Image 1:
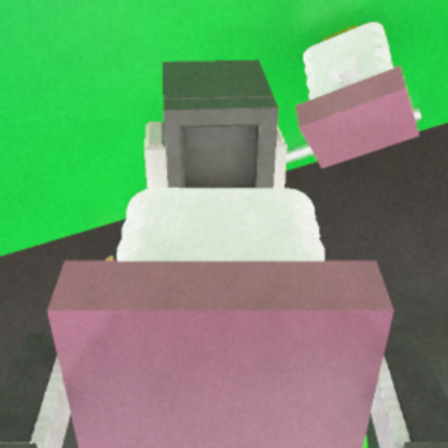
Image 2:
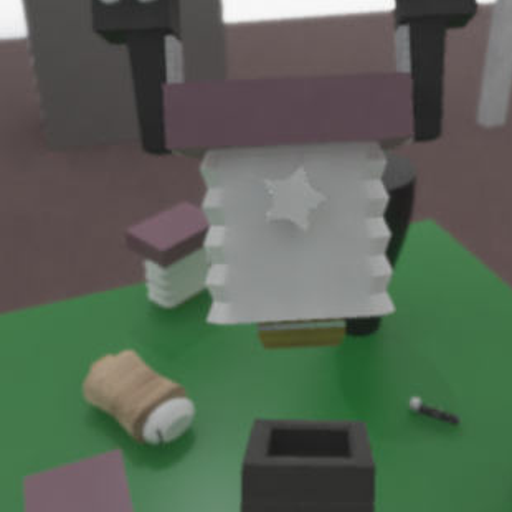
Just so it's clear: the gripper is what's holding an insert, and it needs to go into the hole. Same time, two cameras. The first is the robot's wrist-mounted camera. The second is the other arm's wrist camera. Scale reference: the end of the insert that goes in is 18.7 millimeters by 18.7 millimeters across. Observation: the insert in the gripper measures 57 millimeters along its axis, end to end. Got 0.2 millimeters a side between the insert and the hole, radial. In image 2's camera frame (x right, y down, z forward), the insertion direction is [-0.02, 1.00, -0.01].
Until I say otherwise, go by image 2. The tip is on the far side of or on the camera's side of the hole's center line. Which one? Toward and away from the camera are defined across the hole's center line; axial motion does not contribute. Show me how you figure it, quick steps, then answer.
Image 2: tip at x=303, y=339, hole at x=309, y=439
Image 1: tip at x=220, y=224, hole at x=221, y=164
Let g be the gap along the axis, d the offset away from image 2's camera, and s the offset to the right in image 2
s ≈ -2.0 mm
In image 2 it looks 21.6 mm out along the axis: 0.94 g + 0.34 d = 21.6
In image 1 it looks 13.3 mm out along the axis: 0.42 g - 0.9 d + 0.15 s = 13.3
Solving: g = 24.3 mm, d = -3.8 mm
Final answer: camera's side
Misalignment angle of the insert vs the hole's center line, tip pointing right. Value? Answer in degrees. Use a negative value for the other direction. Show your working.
Tip at x=303, y=339
50 mm back along its center line: x=292, y=122
If it were straight, that would be at x=308, y=122
The difference has a component of 16.4 px left
At about 4.34 px/mm, that's 16.4 / 4.34 = 3.8 mm
Its rear end leans asin(3.8 / 50) = 4° that way, so its tip points right
Final answer: 4
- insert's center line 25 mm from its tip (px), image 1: x=220, y=285
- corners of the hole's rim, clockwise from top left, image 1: x=183, y=129, x=259, y=127, x=256, y=196, x=185, y=199
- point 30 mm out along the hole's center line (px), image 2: x=312, y=312
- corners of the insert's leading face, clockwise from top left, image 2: x=270, y=334, x=336, y=330, x=339, y=345, x=265, y=349
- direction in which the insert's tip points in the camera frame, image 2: [0.05, 1.00, -0.01]
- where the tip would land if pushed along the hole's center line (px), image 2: x=300, y=445
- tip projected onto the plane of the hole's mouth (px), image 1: x=213, y=178
